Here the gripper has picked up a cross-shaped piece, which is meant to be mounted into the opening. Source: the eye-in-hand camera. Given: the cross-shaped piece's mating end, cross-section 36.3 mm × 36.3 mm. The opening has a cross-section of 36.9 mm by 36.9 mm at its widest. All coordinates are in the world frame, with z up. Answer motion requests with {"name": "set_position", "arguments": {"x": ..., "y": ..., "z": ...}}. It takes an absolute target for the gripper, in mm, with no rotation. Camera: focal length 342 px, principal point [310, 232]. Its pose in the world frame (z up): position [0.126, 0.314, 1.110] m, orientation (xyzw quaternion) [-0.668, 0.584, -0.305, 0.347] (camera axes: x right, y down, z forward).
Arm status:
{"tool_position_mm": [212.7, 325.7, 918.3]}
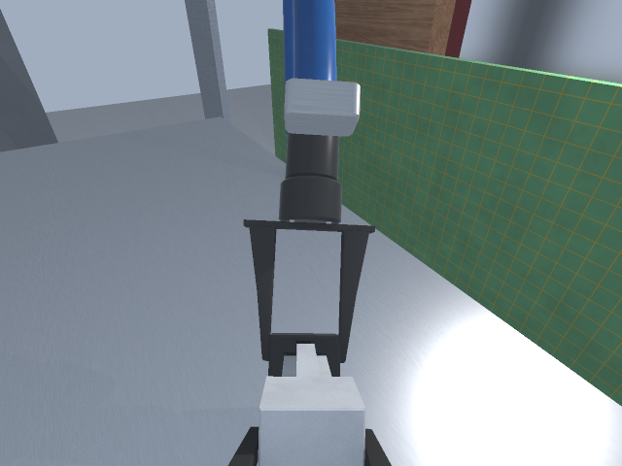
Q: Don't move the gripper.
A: {"name": "set_position", "arguments": {"x": 212.7, "y": 325.7, "z": 918.3}}

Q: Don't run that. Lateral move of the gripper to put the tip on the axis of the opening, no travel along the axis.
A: {"name": "set_position", "arguments": {"x": 212.6, "y": 325.8, "z": 918.2}}
